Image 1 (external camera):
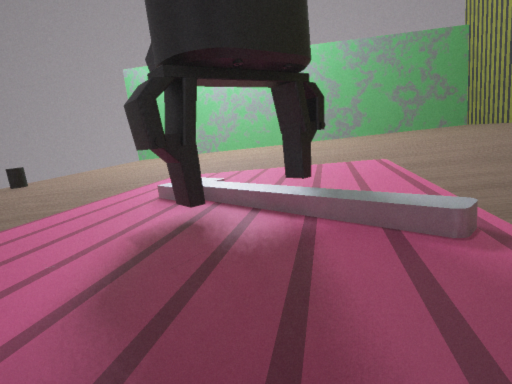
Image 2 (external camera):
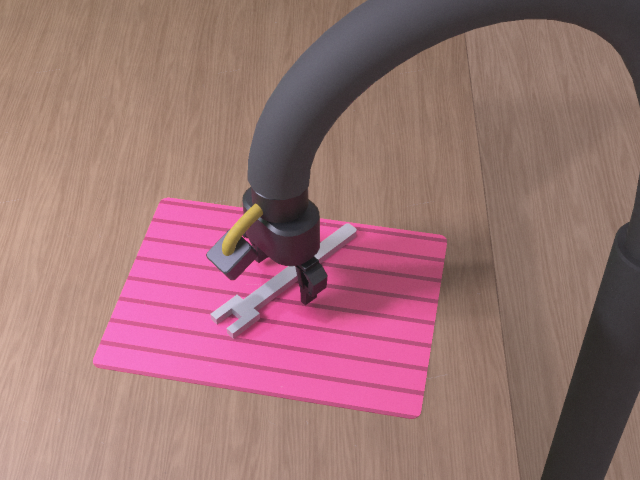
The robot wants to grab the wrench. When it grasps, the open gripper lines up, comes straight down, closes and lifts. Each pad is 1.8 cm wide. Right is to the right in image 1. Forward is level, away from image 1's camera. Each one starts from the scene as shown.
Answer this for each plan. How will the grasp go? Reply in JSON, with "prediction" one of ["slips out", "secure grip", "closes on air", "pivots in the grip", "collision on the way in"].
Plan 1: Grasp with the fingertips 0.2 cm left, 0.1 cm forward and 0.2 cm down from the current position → {"prediction": "secure grip"}
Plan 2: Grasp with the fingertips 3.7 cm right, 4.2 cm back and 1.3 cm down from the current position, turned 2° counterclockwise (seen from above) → {"prediction": "collision on the way in"}
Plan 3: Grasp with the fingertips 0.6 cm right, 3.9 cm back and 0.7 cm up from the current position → {"prediction": "closes on air"}
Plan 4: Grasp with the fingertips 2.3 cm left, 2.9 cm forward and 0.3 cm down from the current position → {"prediction": "secure grip"}
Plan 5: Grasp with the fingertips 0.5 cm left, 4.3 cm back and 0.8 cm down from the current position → {"prediction": "collision on the way in"}
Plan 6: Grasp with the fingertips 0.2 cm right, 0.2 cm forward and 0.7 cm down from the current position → {"prediction": "secure grip"}
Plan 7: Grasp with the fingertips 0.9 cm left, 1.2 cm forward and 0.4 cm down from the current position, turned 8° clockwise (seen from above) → {"prediction": "secure grip"}
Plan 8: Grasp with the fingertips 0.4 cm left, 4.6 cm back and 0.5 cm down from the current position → {"prediction": "collision on the way in"}
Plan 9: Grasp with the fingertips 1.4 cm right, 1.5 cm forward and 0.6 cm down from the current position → {"prediction": "secure grip"}
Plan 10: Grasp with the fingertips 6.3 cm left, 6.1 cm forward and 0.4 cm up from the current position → {"prediction": "closes on air"}
